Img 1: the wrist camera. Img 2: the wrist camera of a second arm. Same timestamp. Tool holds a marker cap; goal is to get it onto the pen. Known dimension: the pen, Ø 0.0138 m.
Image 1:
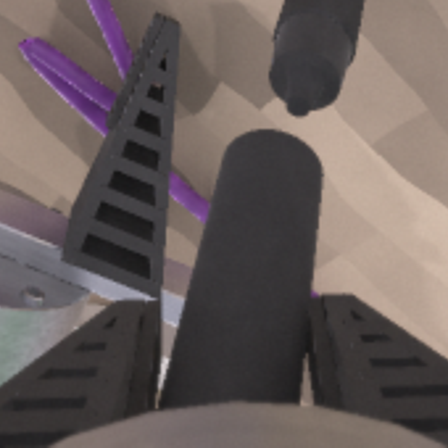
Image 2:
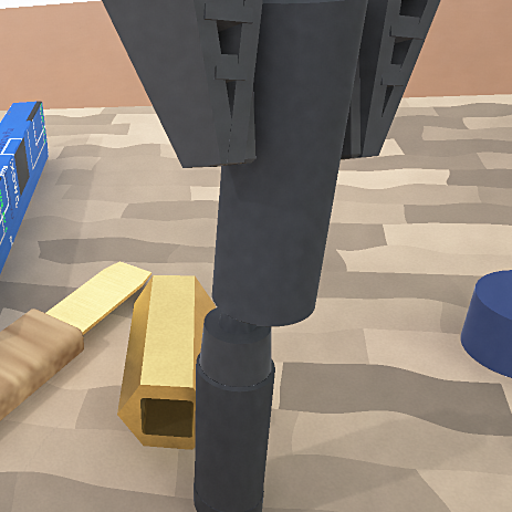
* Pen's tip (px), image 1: (298, 106)
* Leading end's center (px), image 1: (272, 169)
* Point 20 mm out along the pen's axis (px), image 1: (273, 202)
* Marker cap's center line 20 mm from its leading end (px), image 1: (252, 276)
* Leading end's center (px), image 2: (262, 299)
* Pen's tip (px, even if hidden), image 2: (238, 295)
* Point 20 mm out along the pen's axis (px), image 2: (244, 198)
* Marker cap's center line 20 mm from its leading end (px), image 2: (275, 189)
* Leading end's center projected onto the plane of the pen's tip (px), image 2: (260, 324)
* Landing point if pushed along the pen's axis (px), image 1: (278, 146)

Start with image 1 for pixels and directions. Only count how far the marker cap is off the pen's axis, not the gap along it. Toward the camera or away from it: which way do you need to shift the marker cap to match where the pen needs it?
Toward

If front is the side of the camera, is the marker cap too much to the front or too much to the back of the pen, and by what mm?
Too much to the back, 9.1 mm.

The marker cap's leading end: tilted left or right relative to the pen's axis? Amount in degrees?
Left, 4 degrees

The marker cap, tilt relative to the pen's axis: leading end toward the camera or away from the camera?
Away

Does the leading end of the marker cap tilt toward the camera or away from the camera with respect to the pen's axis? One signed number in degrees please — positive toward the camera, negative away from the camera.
-2

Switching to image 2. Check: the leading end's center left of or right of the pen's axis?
Right

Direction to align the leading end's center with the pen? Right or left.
Left

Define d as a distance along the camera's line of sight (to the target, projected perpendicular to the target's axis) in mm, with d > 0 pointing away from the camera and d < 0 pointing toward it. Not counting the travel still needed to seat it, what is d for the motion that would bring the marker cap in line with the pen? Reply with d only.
8.4
